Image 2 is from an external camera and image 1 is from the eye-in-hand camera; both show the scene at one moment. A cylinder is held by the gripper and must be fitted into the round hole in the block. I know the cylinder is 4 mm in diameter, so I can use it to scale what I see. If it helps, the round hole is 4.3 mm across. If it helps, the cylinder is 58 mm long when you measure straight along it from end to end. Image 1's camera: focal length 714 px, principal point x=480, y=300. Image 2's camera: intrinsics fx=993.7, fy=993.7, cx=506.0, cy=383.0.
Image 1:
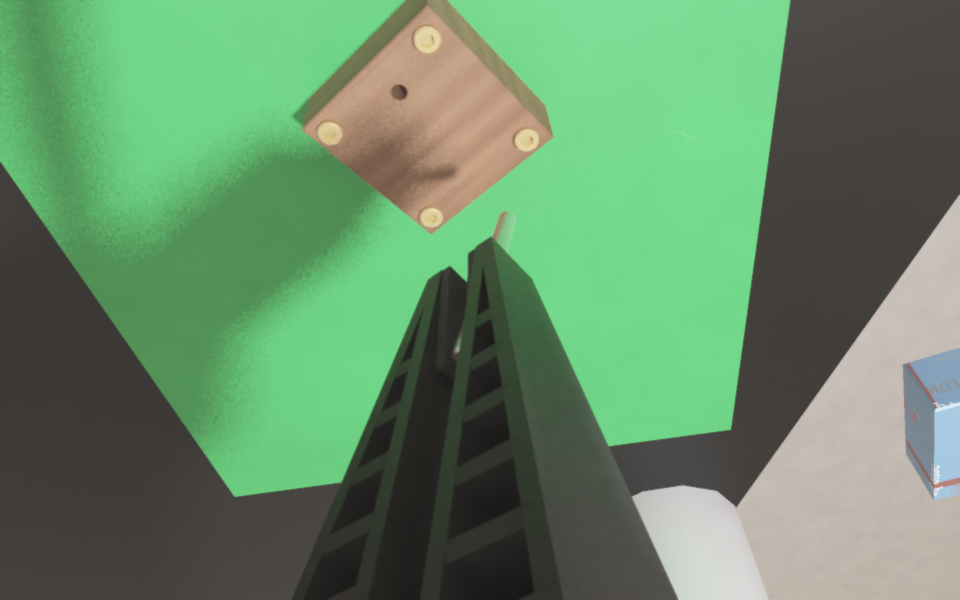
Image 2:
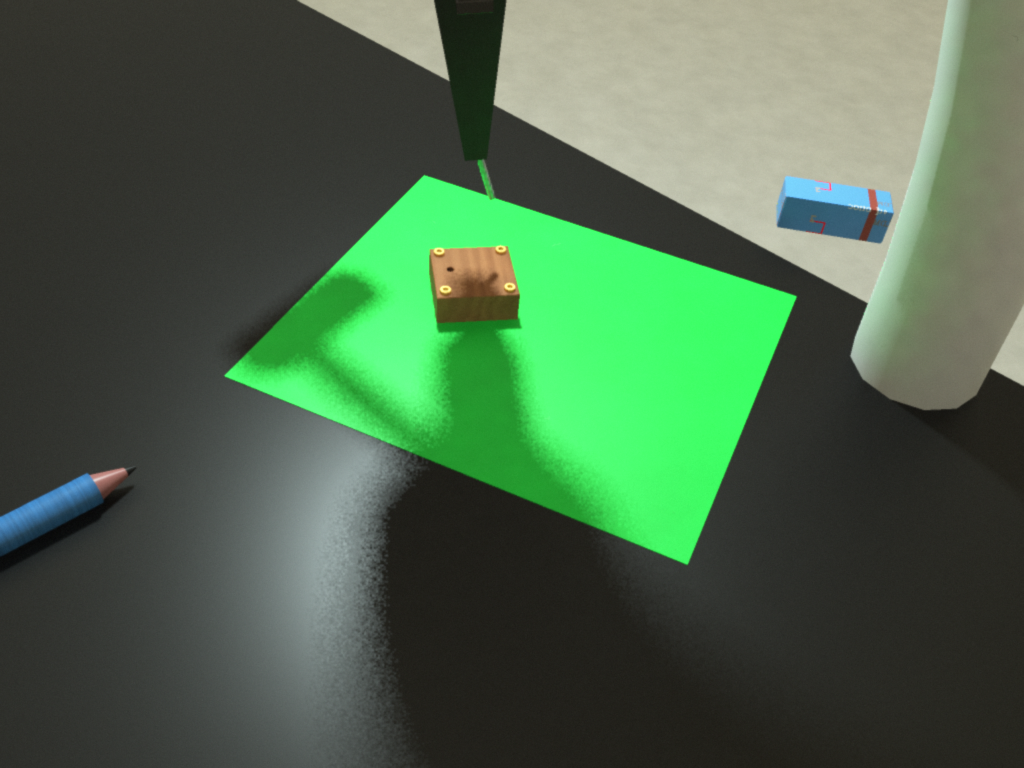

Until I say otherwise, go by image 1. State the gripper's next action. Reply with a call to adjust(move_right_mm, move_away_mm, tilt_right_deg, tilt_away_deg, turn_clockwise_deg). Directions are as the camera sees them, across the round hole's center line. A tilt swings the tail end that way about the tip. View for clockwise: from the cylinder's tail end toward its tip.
adjust(-25.2, -10.9, 12, 13, 0)
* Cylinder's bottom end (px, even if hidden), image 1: x=507, y=218
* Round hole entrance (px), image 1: x=399, y=93
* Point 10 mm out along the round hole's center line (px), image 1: x=397, y=111
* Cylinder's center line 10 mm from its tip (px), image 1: x=502, y=235
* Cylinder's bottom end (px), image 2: x=492, y=198
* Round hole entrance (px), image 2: x=450, y=269
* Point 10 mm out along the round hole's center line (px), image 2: x=450, y=256
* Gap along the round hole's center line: 42.5 mm
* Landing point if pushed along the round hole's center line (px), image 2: x=488, y=255
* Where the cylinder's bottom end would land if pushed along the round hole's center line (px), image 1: x=494, y=127
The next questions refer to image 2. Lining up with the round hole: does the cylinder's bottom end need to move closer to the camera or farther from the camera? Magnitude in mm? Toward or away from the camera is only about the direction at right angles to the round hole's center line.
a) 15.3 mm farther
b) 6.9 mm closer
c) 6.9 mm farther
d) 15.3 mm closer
d
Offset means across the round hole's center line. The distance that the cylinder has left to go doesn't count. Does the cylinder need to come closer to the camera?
Yes.
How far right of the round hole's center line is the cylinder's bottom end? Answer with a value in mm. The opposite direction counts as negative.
22.8
